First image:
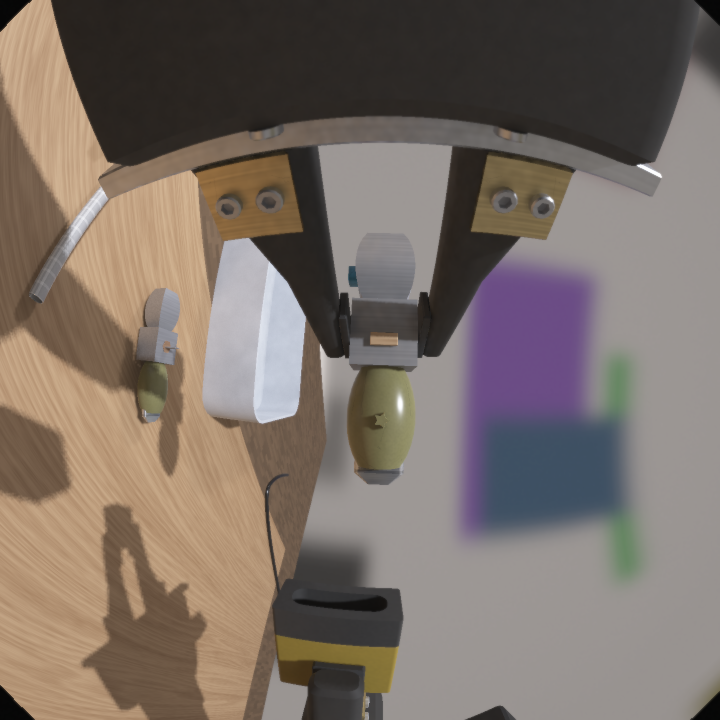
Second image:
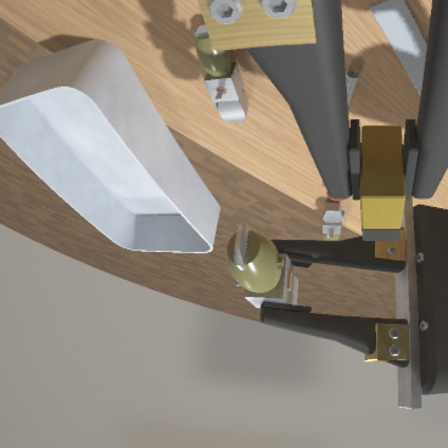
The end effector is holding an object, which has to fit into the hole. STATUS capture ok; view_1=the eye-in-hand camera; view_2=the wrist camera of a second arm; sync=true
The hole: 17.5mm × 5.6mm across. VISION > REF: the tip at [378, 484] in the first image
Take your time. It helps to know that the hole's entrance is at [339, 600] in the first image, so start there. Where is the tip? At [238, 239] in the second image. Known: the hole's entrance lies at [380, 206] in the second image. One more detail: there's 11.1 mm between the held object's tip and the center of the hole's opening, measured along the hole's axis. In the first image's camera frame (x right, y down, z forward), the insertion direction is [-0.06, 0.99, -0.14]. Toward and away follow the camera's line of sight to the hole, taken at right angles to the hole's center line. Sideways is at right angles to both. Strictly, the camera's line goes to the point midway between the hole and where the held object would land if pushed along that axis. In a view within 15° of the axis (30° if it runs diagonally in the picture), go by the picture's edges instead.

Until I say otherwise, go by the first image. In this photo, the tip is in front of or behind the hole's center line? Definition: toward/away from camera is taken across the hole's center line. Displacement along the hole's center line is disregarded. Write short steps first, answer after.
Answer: The first image: tip at [378, 484], hole at [339, 600]
The second image: tip at [238, 239], hole at [380, 206]
Let g be the gap along the axis, d the offset away from the first image's camera, and s the offset to the right in the first image
s ≈ 7.1 mm
In the first image it looks 37.5 mm out along the axis: 0.79 g + 0.61 d - 0.04 s = 37.5
In the second image it looks -46.9 mm across the axis (right is positive): -1.0 d + 0.04 s = -46.9
Solving: g = 11.4 mm, d = 47.2 mm
Final answer: Behind

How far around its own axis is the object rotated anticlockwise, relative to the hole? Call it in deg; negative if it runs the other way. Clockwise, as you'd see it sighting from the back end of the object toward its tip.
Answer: -1

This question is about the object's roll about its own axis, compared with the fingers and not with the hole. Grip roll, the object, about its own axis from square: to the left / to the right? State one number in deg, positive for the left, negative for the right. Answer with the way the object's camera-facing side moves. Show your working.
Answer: Across its tip, its midline runs from [366, 483] to [389, 484]
Square in the fingers, that would run from [366, 483] to [389, 484]
So it's rolled about 0°
Final answer: 0

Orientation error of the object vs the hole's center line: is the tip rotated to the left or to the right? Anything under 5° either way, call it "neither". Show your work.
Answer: Tip at [378, 484]
50 mm back along its center line: [383, 329]
If it were straight, that would be at [386, 328]
The difference has a component of 2.8 px to the left
At about 3.08 px/mm, that's 2.8 / 3.08 = 0.9 mm
Its back end leans asin(0.9 / 50) = 1° that way, so its tip points to the right
Final answer: neither

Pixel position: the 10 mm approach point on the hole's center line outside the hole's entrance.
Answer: [341, 557]

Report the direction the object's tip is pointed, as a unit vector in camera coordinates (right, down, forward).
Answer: [-0.04, 0.99, -0.15]

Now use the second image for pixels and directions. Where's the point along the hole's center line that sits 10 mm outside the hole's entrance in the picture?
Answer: [379, 221]

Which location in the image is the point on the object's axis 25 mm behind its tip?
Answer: [257, 265]

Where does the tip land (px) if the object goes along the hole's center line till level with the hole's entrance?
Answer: [227, 224]

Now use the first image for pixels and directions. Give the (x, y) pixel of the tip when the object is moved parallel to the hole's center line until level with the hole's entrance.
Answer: [375, 515]
